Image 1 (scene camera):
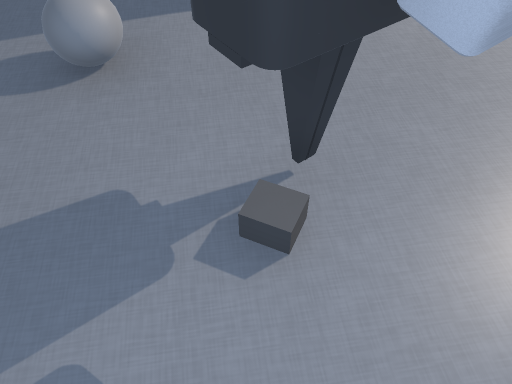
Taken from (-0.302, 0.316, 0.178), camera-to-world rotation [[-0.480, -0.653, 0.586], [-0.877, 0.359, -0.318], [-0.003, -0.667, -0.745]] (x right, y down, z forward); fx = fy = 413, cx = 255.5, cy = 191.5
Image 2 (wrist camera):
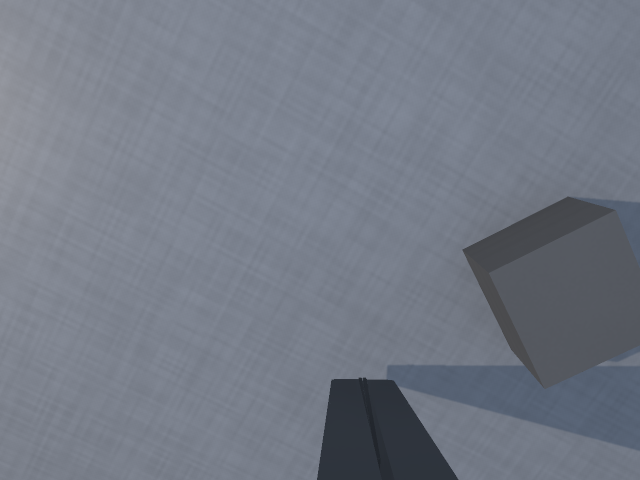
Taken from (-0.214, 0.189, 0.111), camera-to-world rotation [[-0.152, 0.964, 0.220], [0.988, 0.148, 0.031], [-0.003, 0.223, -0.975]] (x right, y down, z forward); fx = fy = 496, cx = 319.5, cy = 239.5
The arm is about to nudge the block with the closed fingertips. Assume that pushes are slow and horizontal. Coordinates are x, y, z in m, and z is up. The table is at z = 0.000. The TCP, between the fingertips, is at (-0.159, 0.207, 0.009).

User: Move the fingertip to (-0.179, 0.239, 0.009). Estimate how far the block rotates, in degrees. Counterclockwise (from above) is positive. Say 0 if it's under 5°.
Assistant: 18

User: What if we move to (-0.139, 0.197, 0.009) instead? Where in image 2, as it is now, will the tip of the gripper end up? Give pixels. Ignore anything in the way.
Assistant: (306, 457)

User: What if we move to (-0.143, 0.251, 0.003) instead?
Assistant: (522, 456)
